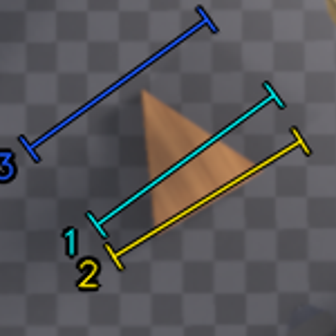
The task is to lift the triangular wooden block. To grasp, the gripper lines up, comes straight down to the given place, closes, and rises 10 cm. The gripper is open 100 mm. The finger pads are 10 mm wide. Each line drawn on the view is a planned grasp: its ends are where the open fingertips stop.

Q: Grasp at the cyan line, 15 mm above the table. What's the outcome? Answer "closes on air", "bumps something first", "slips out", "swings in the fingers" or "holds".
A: holds
